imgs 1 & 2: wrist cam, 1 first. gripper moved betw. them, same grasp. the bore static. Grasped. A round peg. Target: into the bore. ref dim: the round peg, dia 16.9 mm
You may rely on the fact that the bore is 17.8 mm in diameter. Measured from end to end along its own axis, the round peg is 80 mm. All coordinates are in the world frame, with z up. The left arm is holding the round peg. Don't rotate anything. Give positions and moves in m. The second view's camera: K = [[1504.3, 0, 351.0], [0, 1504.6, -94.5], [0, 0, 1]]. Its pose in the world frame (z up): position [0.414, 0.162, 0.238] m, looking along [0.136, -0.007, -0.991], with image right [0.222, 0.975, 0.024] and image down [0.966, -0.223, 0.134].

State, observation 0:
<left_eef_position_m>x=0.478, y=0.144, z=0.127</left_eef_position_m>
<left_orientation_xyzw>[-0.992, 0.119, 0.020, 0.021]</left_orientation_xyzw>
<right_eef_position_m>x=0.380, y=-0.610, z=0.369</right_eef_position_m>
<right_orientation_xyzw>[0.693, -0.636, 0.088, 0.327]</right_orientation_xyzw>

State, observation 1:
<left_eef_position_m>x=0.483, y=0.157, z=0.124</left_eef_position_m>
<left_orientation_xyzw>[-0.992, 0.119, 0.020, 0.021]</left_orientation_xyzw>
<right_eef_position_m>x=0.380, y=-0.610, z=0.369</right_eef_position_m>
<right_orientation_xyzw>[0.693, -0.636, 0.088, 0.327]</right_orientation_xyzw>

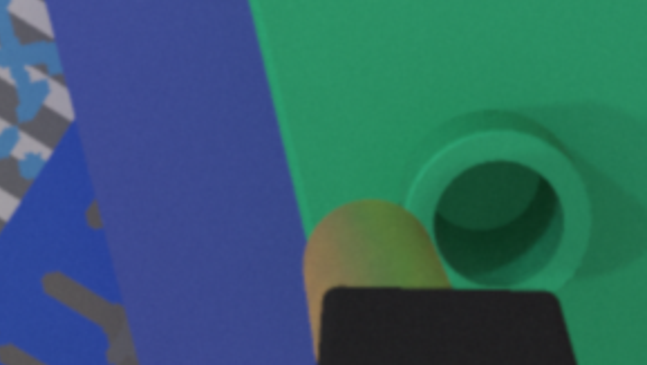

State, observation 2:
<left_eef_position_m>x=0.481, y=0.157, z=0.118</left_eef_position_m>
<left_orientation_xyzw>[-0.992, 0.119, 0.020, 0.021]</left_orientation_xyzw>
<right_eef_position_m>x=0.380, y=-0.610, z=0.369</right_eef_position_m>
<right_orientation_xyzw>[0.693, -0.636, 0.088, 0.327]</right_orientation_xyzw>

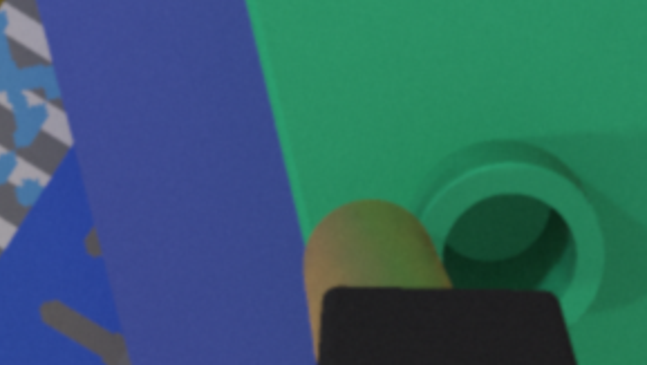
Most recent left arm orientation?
[-0.992, 0.119, 0.020, 0.021]
